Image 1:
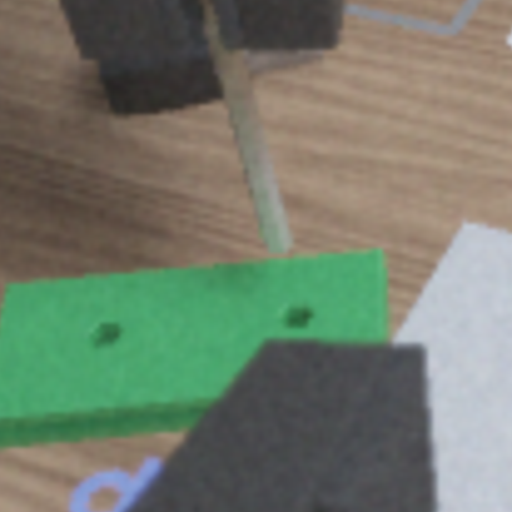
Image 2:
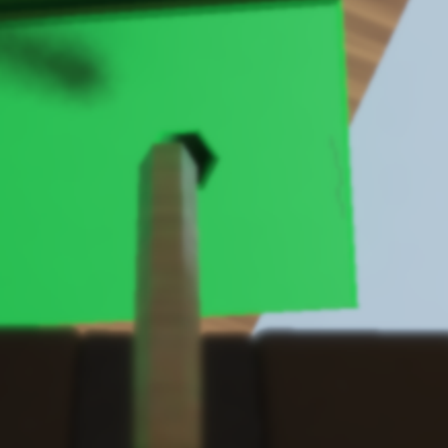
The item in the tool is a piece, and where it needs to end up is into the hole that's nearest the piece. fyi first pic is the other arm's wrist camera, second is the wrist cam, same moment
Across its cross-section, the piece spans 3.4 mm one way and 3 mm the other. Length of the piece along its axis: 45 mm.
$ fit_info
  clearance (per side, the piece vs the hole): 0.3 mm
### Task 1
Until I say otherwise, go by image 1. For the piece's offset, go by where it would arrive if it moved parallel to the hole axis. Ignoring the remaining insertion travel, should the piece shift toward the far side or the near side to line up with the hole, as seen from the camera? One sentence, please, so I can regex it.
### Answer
It should shift toward the near side.

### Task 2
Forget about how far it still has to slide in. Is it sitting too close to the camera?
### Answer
No

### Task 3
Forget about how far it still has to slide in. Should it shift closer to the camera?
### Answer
Yes

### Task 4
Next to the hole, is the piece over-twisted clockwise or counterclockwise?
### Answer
clockwise

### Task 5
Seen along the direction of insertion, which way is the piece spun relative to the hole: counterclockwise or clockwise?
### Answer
It's spun clockwise.
